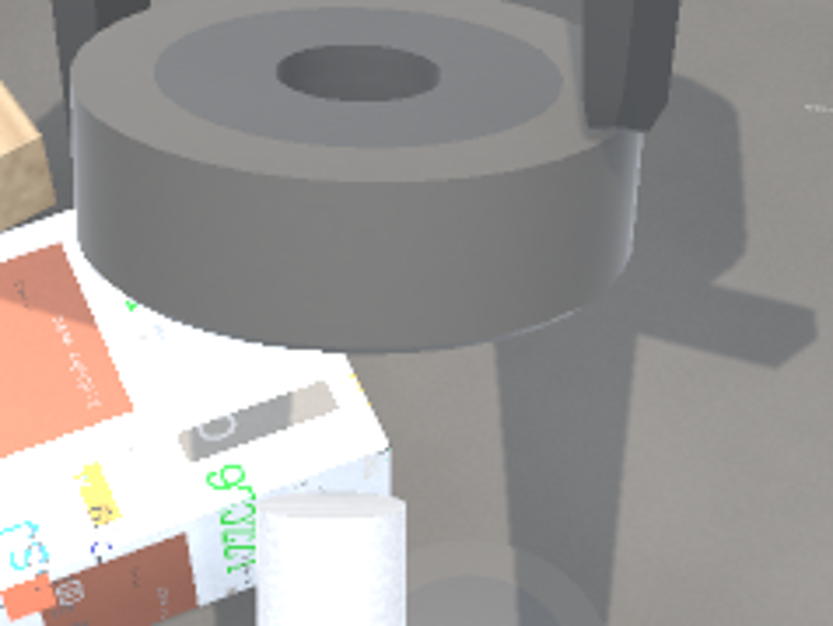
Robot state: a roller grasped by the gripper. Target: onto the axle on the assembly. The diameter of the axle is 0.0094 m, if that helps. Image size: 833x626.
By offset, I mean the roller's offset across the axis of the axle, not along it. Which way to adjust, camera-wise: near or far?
Near.

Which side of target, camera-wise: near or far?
Far.

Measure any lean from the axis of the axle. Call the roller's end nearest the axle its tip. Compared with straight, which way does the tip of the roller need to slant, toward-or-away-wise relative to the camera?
Toward the camera

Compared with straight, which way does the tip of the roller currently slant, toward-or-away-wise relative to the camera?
Away from the camera

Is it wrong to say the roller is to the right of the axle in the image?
No

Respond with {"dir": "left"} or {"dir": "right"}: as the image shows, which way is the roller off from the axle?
{"dir": "right"}
